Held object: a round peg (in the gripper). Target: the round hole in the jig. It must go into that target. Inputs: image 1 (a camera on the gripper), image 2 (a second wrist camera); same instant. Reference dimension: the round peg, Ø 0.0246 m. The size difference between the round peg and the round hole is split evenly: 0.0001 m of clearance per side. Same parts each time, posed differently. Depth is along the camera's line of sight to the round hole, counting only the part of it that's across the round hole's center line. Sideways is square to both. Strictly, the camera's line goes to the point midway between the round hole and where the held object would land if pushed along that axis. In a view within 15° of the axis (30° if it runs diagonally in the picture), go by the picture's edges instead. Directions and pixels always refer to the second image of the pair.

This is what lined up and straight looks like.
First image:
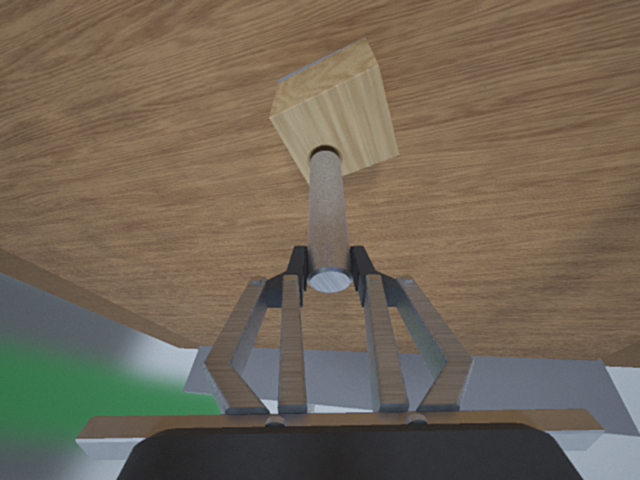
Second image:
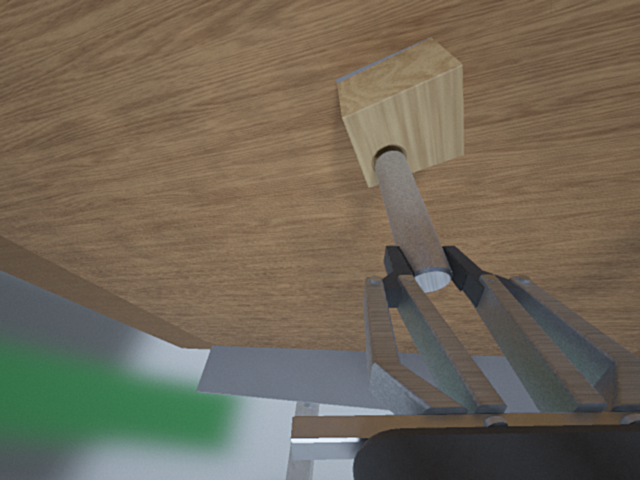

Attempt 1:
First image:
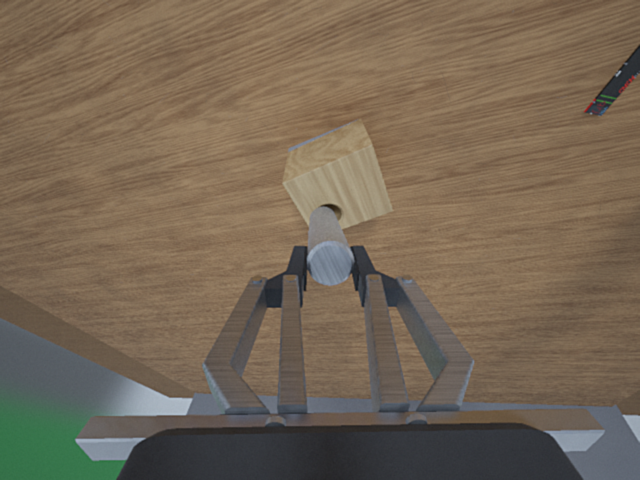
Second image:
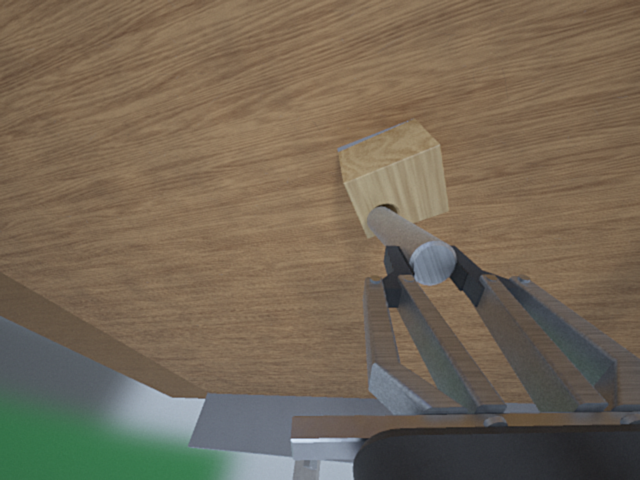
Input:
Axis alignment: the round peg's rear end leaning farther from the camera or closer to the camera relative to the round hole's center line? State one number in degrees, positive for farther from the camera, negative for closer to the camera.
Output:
-22
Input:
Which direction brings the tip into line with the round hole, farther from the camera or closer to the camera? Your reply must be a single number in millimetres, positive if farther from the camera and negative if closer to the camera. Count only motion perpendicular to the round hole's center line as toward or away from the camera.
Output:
3.0
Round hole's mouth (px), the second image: (384, 216)
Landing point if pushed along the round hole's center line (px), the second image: (378, 215)

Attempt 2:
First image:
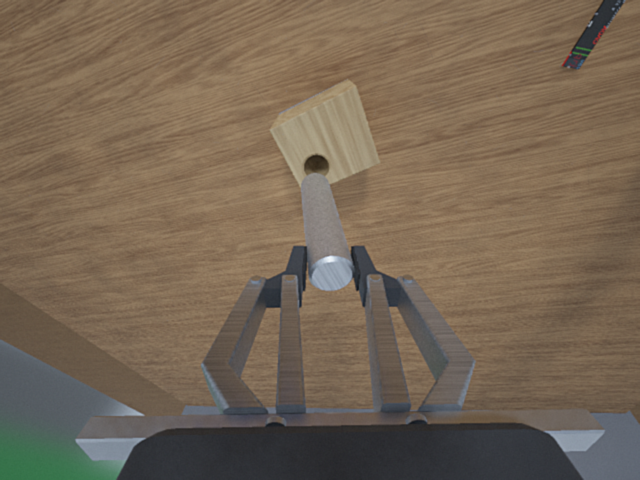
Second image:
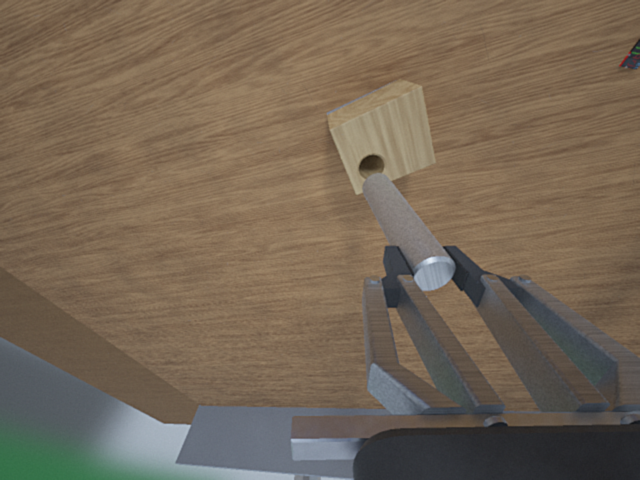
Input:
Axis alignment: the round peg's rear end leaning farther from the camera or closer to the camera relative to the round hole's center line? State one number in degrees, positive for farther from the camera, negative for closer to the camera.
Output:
3
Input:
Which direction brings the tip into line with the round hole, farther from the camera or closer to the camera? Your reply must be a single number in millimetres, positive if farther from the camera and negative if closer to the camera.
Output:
-2.9
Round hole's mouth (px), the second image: (371, 168)
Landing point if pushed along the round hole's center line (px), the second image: (369, 172)

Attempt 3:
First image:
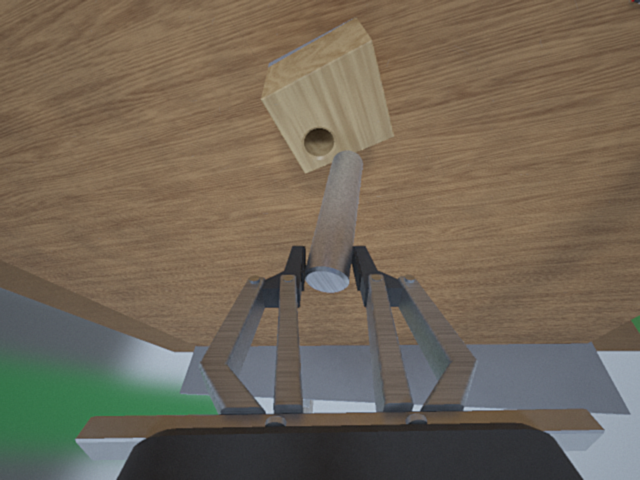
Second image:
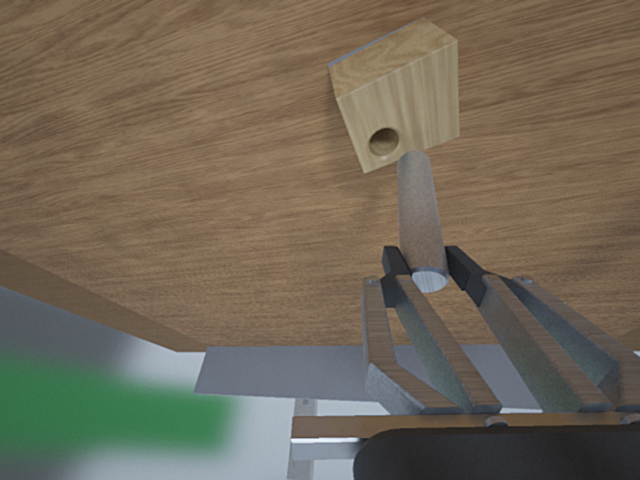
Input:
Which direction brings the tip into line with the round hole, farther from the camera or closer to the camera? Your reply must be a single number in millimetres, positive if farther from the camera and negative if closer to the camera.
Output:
-19.8
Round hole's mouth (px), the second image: (384, 144)
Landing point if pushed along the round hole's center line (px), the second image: (408, 153)

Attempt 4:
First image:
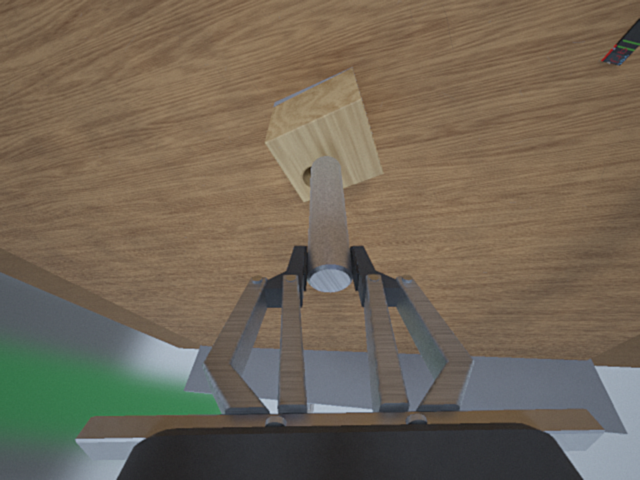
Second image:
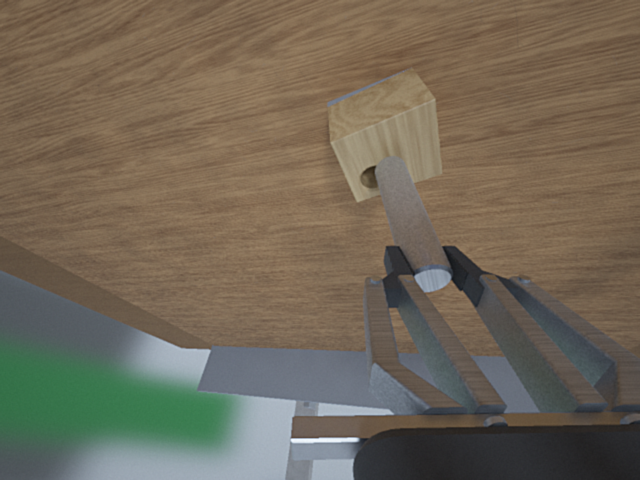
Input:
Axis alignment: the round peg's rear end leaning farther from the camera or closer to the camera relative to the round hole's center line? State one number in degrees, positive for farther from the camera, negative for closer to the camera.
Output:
-3
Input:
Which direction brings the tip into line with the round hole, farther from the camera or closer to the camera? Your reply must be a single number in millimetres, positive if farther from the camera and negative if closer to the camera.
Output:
12.9
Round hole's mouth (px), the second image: (374, 178)
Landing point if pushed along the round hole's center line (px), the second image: (387, 161)

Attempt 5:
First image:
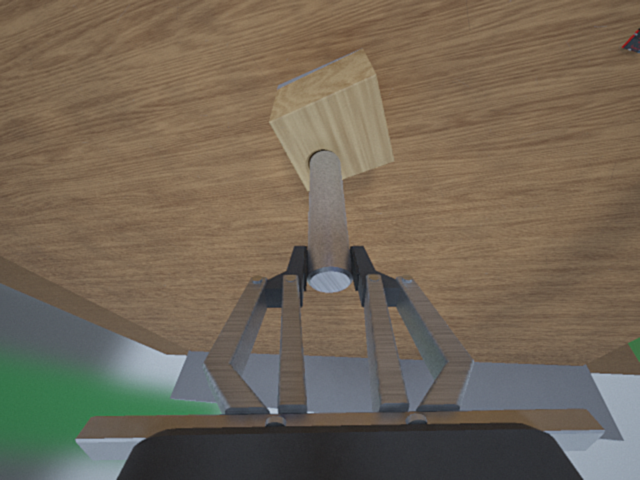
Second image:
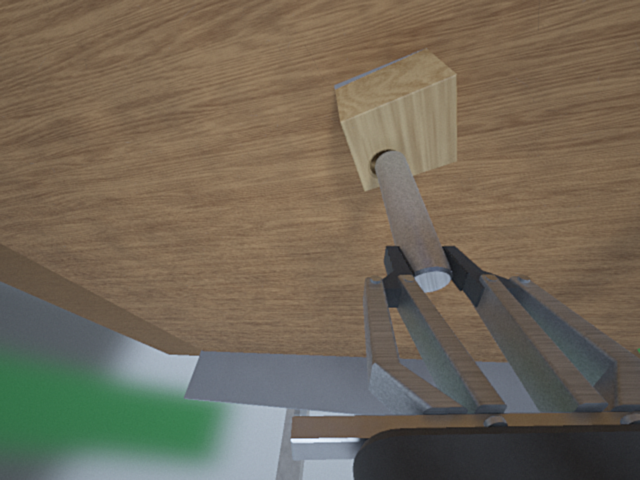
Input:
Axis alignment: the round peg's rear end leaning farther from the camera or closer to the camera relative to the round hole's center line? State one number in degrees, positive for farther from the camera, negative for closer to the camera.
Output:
1
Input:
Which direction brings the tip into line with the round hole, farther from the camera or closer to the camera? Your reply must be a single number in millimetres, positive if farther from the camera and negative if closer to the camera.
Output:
3.7
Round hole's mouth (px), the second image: (384, 165)
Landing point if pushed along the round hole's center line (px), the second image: (388, 159)
